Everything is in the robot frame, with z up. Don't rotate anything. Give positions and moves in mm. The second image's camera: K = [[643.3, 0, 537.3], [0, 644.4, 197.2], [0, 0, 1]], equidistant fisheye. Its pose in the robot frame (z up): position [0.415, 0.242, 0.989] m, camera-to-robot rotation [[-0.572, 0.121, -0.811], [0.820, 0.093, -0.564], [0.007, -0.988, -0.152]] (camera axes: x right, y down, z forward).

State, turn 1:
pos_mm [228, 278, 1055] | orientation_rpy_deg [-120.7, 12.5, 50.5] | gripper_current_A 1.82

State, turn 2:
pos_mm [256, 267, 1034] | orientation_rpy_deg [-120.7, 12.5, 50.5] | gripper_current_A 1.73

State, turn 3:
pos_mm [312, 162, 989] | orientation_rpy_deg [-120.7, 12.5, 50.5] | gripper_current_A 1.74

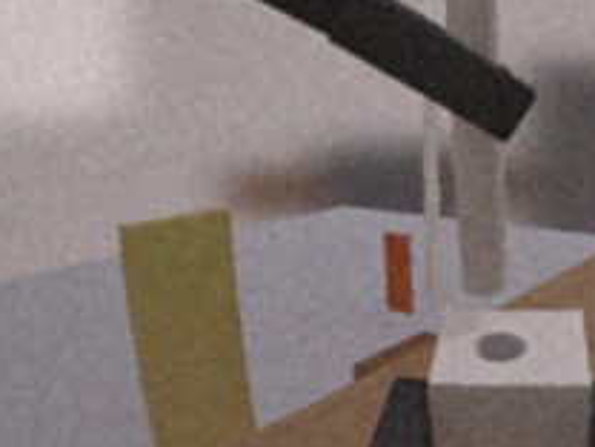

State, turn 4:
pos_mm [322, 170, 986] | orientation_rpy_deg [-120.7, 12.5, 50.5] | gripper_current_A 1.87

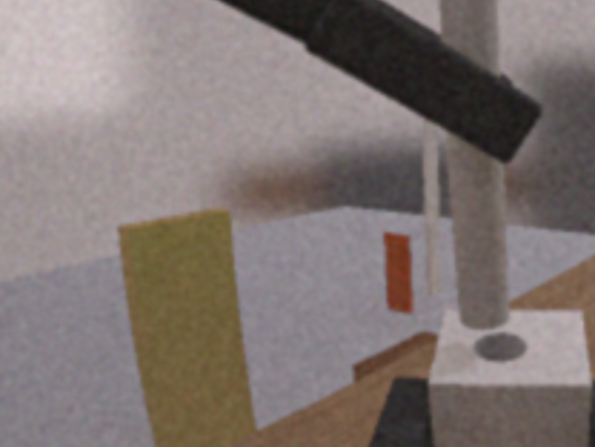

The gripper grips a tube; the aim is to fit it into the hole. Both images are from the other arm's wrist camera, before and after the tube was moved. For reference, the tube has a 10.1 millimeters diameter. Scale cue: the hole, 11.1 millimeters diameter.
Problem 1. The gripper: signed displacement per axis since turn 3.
[10, 8, -3]
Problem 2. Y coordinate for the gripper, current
170
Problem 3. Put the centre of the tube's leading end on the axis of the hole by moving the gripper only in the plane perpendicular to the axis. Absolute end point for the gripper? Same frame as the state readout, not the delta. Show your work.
Now at [322, 170, 986]
Move by [-2, 2, 0]
x: 322 - 2 = 320
y: 170 + 2 = 172
z: 986 + 0 = 986
Final answer: [320, 172, 986]
